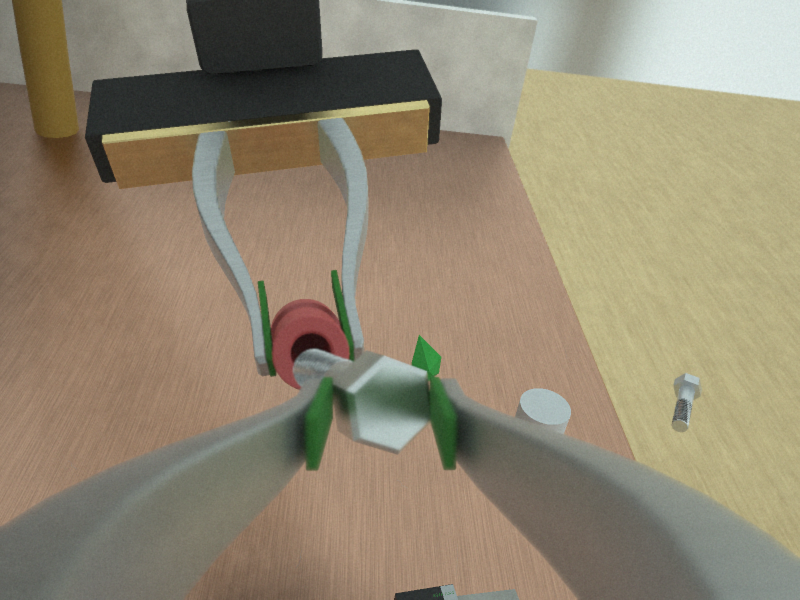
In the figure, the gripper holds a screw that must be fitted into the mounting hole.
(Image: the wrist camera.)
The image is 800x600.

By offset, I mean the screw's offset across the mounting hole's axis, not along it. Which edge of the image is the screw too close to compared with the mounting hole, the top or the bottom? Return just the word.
bottom

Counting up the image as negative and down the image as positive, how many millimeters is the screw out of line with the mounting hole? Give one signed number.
+2.7 mm

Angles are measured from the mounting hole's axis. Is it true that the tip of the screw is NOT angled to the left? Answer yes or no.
no

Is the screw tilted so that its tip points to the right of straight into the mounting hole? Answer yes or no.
no
